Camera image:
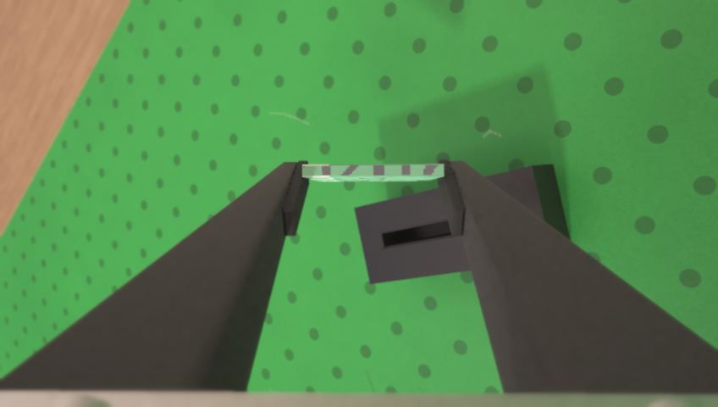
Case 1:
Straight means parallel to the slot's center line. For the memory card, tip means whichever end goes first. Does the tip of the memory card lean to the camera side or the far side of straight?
It leans to the far side, by 32°.

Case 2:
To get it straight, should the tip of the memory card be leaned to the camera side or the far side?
Lean it 32° to the camera side.

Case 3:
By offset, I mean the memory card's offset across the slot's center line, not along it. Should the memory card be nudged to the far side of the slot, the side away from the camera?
No

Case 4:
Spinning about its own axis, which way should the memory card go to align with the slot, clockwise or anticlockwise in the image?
It should go anticlockwise.

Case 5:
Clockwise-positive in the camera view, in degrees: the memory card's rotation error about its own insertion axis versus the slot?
13°

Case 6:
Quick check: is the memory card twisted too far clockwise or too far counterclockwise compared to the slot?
clockwise

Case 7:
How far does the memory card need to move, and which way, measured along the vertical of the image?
15.1 mm toward the bottom
